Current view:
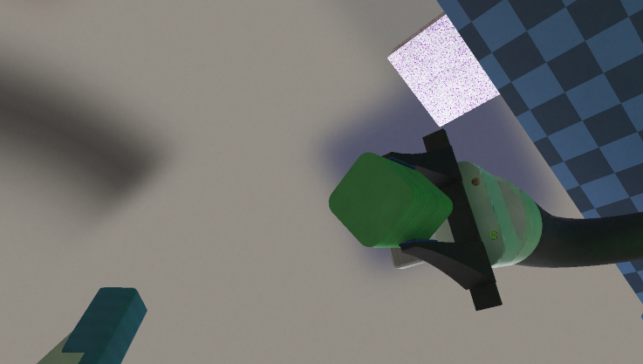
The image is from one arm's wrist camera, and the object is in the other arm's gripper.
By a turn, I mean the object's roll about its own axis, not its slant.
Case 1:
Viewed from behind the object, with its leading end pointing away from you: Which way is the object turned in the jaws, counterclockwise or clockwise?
Clockwise
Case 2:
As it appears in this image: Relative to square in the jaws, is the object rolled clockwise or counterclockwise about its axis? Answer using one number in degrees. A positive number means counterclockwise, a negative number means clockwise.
31
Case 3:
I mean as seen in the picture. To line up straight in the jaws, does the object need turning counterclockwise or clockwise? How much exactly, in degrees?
Clockwise, 31°
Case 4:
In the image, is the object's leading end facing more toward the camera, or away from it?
Toward
